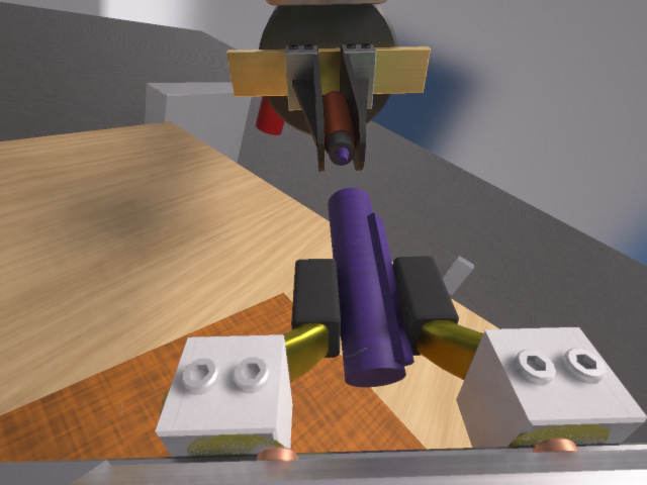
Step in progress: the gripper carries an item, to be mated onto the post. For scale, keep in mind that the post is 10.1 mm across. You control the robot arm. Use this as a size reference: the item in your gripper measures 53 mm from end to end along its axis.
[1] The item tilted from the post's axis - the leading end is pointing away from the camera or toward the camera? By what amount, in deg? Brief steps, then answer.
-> If it were straight, the item would be seen about 34° from end-on
It's seen about 46° from end-on
Its back end leans 46 - 34 = 12° away from the camera, so its leading end points toward the camera
Final answer: Toward, 12°
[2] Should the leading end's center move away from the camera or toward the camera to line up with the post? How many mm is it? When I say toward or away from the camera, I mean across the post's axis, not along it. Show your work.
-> Leading end at [348, 202], post at [342, 161]
Gap along the axis ≈ 19.5 mm
Pushed straight on, it lands at [344, 171]
Its miss has a component of 10.8 px away from the camera
Scale that way ≈ 2.55 px/mm
Offset = 10.8 / 2.55 = 4.2 mm
Final answer: Toward, 4.2 mm
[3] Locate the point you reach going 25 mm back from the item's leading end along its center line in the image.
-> [358, 269]
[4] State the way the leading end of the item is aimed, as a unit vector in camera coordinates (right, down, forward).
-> [-0.06, -0.78, 0.62]
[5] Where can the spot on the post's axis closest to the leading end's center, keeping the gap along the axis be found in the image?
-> [347, 191]
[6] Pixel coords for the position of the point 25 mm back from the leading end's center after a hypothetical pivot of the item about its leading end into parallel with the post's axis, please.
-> [357, 257]
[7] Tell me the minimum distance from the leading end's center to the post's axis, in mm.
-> 4.2 mm
